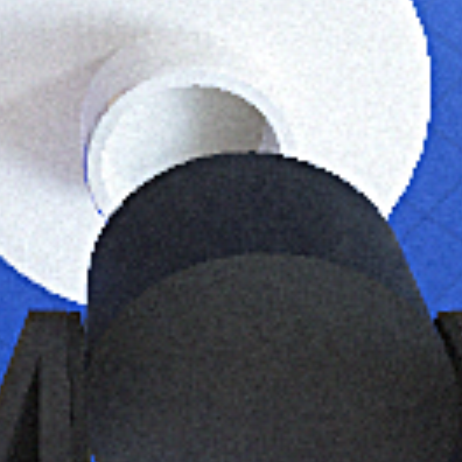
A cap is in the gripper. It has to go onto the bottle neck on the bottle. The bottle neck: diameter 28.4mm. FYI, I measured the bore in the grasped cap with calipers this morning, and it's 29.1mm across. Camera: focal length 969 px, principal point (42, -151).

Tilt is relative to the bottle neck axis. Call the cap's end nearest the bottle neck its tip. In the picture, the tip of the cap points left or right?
right
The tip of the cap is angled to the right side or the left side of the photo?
It is angled to the right side.
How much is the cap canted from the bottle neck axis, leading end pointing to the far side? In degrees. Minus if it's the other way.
1
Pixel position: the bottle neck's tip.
(192, 165)
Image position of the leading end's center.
(244, 290)
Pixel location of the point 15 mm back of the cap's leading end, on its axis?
(266, 404)
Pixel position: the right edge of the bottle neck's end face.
(295, 142)
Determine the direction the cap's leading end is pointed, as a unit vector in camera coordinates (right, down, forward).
[0.07, -0.25, 0.96]
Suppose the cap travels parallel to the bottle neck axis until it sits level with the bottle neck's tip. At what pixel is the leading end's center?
(209, 162)
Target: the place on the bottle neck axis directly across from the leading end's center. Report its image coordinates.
(223, 294)
